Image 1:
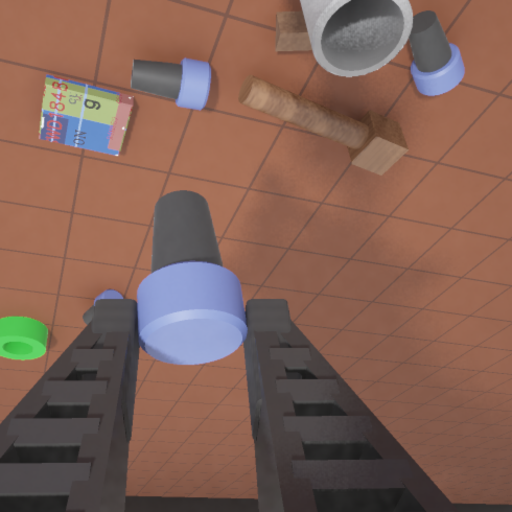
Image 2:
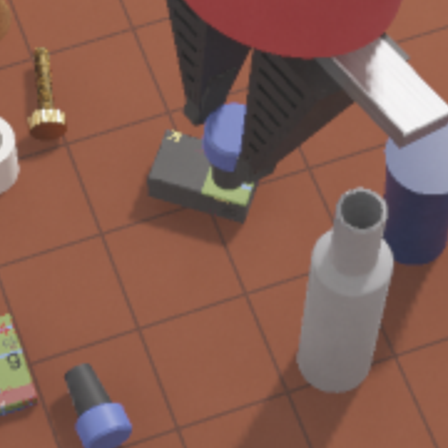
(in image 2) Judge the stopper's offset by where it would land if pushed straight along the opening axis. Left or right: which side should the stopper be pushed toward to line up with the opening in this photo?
right
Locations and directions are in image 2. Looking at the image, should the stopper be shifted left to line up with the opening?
No
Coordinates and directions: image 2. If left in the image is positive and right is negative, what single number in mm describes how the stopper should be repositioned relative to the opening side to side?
-41.0 mm
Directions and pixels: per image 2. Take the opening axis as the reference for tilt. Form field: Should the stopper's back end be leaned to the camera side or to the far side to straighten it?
The back end should be leaned 2° to the far side.
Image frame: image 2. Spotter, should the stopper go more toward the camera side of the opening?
Yes
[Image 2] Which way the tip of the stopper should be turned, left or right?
It should be turned to the right.
